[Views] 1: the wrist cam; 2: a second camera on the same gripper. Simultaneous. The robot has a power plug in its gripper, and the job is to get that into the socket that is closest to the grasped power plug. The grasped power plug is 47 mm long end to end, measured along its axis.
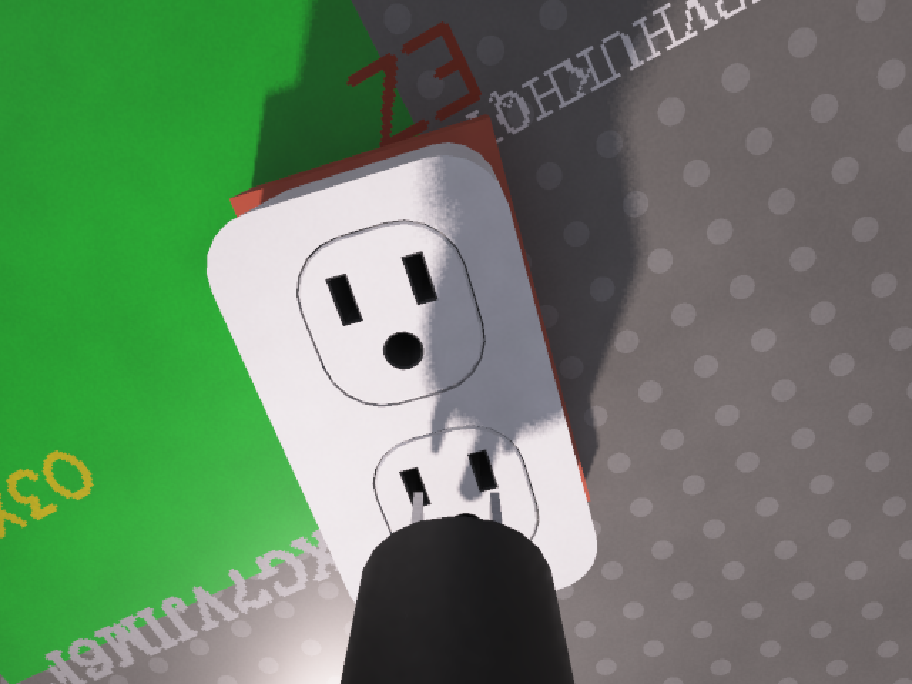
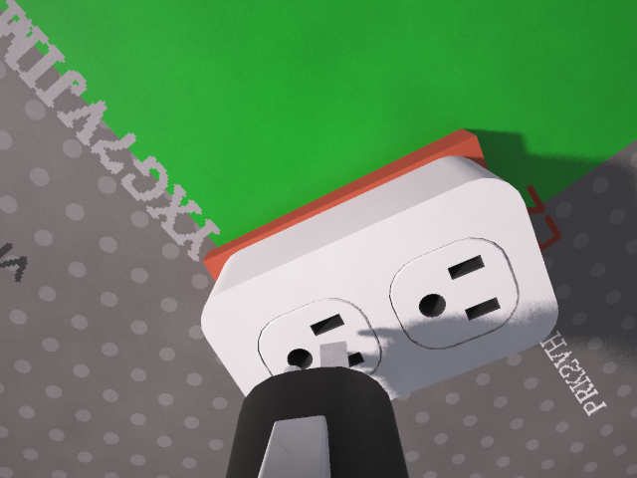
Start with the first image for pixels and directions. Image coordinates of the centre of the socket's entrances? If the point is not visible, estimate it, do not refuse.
(457, 502)
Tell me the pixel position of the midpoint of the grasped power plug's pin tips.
(456, 531)
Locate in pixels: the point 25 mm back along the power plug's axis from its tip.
(457, 648)
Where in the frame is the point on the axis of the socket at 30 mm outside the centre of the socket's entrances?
(456, 632)
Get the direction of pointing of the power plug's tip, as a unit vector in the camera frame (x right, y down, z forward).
[0.00, -0.35, 0.94]
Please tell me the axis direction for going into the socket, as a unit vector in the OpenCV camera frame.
[0.00, -0.36, 0.93]
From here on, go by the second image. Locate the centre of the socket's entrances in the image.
(319, 351)
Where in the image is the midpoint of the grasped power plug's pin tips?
(316, 368)
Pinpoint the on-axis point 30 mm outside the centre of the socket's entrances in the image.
(320, 441)
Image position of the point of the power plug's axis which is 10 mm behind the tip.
(316, 397)
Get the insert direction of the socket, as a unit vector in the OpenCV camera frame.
[0.00, -0.36, 0.93]
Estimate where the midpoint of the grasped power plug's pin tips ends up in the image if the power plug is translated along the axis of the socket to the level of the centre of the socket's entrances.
(316, 351)
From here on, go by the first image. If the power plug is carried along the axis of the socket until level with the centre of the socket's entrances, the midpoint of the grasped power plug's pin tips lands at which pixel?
(456, 506)
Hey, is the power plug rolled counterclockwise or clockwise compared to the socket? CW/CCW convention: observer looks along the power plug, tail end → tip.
clockwise
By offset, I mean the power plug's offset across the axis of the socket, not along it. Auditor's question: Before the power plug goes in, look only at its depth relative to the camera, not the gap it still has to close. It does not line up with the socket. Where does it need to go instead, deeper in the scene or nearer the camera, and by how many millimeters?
Nearer the camera, 0.8 mm
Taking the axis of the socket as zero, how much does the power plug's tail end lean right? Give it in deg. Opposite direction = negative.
0
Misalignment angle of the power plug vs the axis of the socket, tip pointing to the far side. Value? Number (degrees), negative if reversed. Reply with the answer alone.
+1
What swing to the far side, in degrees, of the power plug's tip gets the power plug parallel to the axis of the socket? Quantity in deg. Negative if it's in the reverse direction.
-1
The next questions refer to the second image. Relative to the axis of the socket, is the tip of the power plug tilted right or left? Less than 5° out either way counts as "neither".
neither
